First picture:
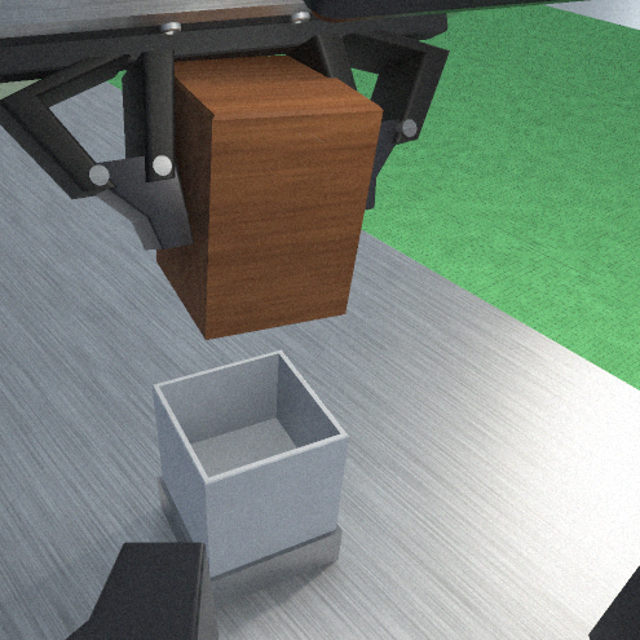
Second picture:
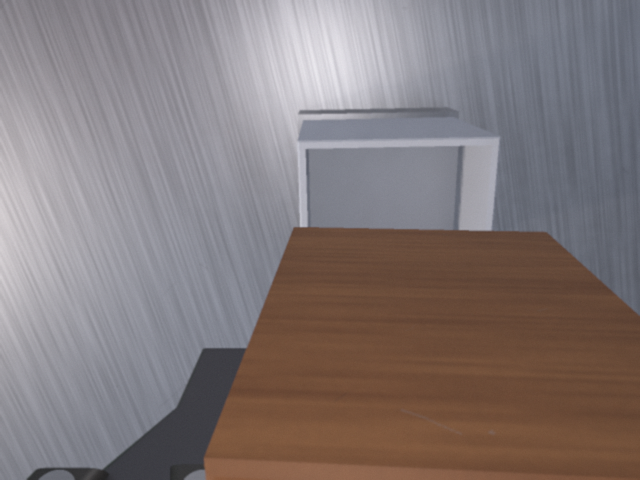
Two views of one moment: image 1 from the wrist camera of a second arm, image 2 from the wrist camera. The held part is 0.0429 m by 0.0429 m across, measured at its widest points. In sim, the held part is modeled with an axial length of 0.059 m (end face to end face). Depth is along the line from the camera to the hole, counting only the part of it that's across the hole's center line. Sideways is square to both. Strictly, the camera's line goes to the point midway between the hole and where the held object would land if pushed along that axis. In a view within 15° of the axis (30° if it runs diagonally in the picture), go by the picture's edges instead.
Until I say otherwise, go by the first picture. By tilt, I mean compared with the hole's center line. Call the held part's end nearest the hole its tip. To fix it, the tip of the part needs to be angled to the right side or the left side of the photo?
It needs to be angled to the right side.

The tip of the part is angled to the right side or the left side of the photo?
It is angled to the left side.

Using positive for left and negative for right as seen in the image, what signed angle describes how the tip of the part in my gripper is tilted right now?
3.6°

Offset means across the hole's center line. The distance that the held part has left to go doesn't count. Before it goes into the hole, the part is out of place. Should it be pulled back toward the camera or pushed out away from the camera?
Pulled back

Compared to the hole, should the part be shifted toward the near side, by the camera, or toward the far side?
Toward the near side, 7 mm.

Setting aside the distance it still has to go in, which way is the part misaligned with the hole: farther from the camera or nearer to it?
Farther
